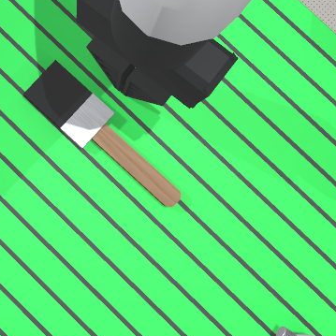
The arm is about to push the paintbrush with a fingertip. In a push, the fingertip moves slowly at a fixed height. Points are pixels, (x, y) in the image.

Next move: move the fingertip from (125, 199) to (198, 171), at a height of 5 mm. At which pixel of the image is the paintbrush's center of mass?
(95, 128)

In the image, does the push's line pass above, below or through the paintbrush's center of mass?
Below it

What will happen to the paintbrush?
It slides, and turns counterclockwise by about 25° (seen from above).
